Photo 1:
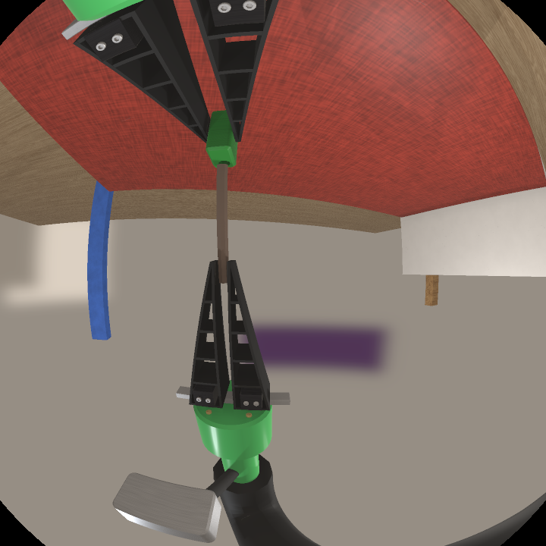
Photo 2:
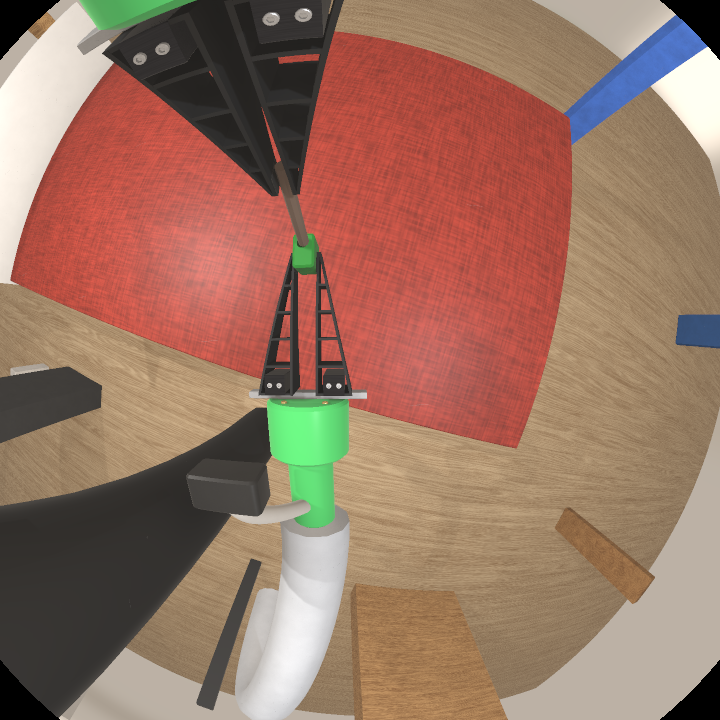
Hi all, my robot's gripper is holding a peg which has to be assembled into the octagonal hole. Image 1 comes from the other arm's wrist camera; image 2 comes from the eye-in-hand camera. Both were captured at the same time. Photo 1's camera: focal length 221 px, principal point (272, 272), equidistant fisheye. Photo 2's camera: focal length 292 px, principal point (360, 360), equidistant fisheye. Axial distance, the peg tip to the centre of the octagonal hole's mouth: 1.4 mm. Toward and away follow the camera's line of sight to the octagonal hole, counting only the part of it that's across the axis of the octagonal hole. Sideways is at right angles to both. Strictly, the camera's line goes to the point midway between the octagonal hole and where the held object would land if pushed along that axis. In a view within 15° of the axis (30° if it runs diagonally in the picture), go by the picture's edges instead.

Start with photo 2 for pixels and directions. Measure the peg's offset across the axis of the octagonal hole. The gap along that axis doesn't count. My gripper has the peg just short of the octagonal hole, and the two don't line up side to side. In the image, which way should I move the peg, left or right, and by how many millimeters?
Left, 1.4 mm
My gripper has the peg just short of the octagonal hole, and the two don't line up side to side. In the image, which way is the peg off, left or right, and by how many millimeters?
Right, 1.4 mm
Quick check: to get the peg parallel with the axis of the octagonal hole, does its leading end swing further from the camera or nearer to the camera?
further
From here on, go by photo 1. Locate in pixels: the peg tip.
(222, 165)
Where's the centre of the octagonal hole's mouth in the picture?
(224, 163)
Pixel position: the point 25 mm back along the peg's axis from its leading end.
(221, 198)
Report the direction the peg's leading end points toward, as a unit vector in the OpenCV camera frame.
[0.00, -0.98, -0.21]
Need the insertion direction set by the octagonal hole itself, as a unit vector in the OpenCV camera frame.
[0.00, -1.00, 0.03]
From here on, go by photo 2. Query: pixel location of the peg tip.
(303, 242)
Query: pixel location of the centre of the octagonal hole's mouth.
(301, 242)
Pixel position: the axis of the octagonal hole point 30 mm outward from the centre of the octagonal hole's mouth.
(295, 231)
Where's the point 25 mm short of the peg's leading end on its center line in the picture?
(298, 225)
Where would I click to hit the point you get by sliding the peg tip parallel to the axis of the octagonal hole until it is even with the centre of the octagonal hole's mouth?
(303, 242)
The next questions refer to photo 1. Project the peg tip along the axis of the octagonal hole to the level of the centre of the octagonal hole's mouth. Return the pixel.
(222, 163)
